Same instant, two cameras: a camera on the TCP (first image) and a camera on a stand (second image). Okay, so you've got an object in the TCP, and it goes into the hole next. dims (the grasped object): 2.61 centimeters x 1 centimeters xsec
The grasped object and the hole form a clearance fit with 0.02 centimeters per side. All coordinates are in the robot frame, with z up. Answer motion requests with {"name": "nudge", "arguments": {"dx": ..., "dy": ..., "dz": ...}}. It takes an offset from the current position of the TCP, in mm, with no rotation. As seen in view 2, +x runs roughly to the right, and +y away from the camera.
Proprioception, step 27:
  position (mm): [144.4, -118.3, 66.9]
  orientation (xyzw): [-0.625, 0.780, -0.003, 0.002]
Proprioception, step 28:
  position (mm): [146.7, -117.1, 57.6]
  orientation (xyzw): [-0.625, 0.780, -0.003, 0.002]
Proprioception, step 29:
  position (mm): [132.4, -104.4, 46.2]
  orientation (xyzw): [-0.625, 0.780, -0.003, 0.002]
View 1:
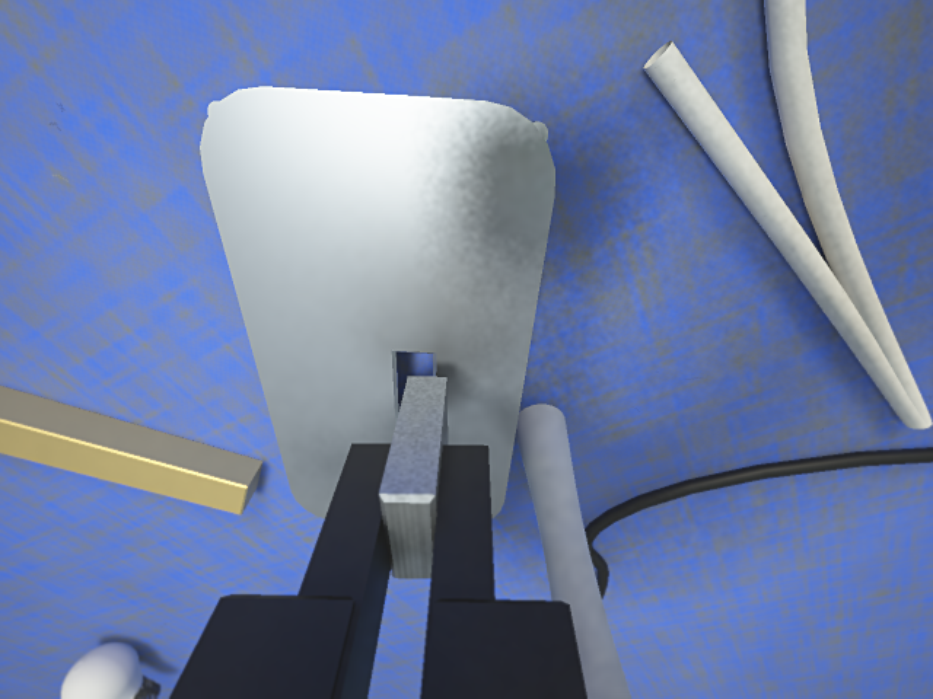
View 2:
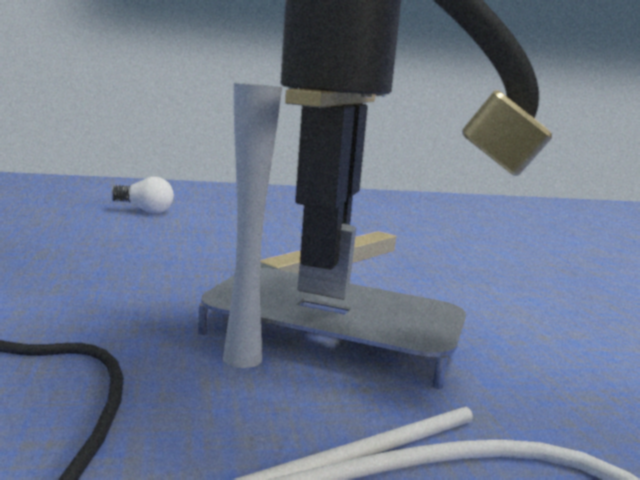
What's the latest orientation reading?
[-0.625, 0.780, -0.003, 0.002]
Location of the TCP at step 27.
[144.4, -118.3, 66.9]
